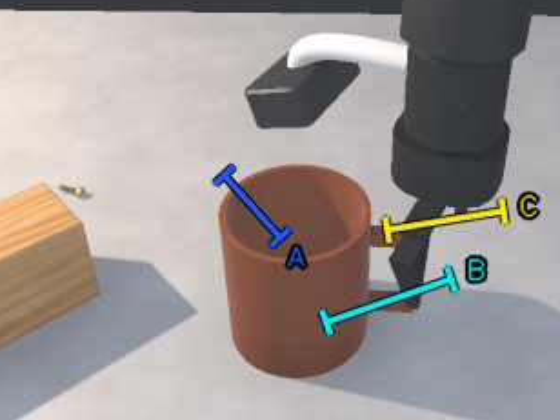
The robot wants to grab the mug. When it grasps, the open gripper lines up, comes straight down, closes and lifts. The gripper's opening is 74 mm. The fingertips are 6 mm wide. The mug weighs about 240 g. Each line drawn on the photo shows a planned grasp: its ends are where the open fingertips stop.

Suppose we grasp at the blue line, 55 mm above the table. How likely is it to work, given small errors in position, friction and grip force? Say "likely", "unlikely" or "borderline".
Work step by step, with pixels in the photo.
Open fingertips: (224, 175) and (280, 237)
Way in: clear.
The fingers overlap it by 36 mm from their tips.
Width at the pads: 3 mm
Once gripped, the pads press on it head-on.
Weight: about 240 g
Center of mass: (308, 278), 44 mm horizontally from the middle of where it's gripped
The pads can hold that.
Answer: likely
